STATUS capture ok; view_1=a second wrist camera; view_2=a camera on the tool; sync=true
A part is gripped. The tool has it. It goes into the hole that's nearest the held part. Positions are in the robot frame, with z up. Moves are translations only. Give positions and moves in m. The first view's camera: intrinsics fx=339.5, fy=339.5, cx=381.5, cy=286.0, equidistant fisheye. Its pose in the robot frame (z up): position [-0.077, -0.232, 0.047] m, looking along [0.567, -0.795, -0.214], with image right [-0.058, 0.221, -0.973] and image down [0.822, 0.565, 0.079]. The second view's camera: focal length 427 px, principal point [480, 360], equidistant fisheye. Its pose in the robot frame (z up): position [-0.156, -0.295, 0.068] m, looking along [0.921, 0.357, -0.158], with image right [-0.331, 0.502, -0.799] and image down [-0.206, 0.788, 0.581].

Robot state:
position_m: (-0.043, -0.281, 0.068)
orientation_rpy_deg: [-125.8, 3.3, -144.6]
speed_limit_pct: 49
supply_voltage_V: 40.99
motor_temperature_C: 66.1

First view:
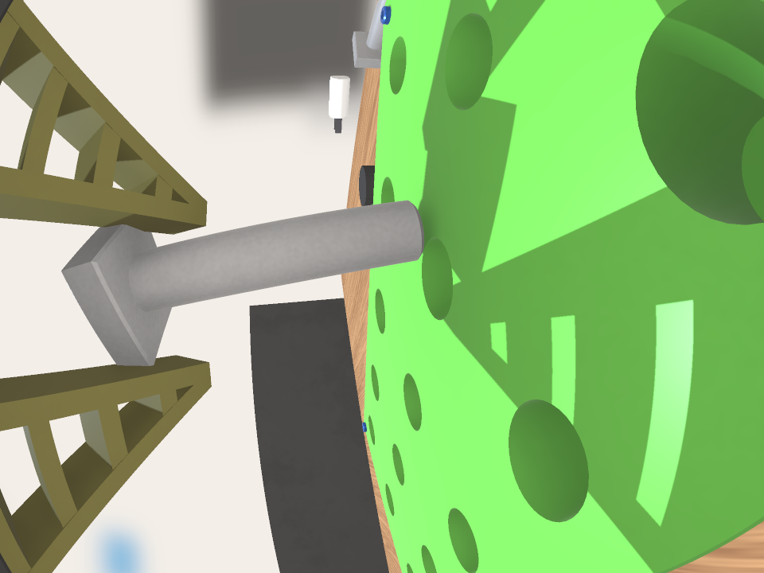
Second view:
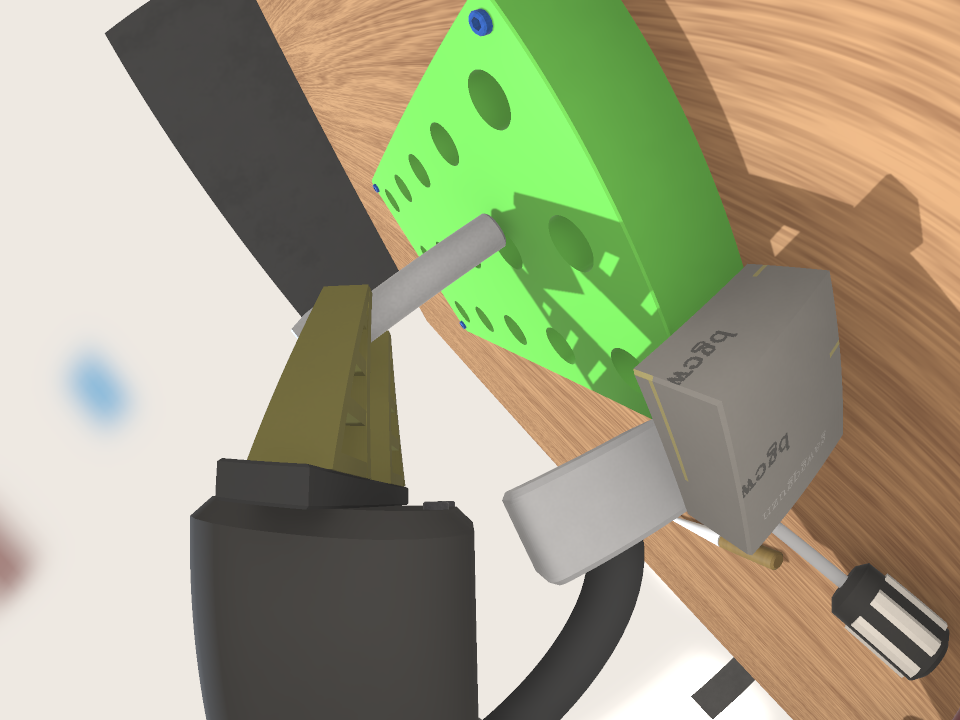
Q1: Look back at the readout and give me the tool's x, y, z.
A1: (-0.043, -0.281, 0.068)

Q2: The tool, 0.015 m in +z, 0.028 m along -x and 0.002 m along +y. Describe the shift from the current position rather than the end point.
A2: (-0.028, 0.002, 0.015)

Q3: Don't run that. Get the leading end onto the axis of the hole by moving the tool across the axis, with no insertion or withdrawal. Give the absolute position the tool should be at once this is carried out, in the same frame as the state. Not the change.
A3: (-0.038, -0.274, 0.068)
